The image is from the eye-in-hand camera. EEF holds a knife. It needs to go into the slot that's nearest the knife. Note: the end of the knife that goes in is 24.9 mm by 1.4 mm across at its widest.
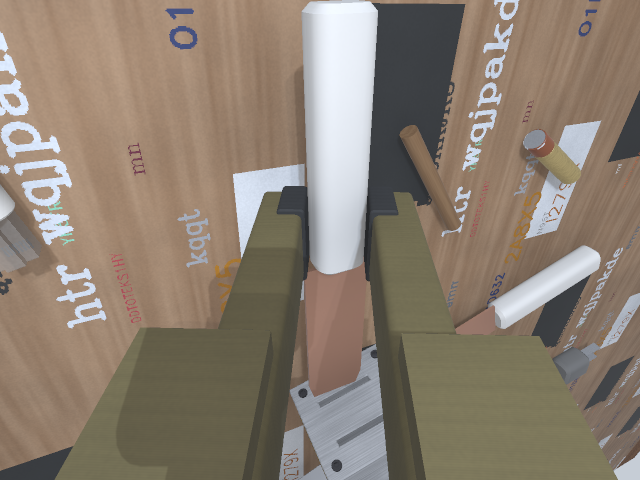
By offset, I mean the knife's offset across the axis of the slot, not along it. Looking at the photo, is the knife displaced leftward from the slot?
Yes
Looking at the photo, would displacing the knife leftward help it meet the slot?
No
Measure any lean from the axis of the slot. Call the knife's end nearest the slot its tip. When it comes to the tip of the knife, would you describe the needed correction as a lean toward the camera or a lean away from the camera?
Away
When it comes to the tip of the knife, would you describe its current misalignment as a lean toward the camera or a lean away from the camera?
Toward
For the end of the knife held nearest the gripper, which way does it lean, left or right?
right
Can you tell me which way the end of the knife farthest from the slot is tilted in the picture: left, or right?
Right
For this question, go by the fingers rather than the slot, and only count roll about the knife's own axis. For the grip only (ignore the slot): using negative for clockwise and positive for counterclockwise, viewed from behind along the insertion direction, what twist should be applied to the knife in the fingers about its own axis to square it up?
-25.9°
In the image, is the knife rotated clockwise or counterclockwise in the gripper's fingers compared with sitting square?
counterclockwise
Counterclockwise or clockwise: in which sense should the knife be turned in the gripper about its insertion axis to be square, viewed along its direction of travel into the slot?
Clockwise
